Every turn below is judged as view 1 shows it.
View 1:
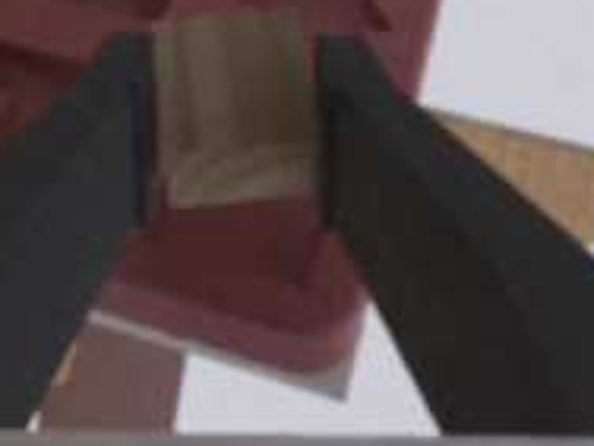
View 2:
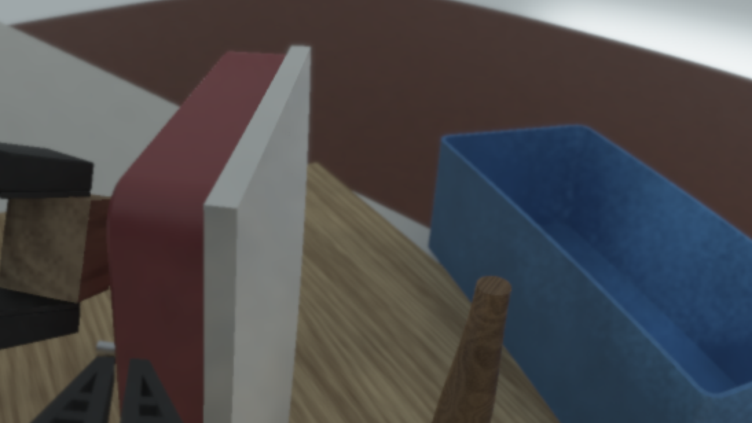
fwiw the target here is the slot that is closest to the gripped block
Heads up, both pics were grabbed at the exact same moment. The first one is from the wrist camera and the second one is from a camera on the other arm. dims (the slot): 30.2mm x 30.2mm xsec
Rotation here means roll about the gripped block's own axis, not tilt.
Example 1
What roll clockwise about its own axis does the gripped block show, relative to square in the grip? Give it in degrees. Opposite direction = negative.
-7.3
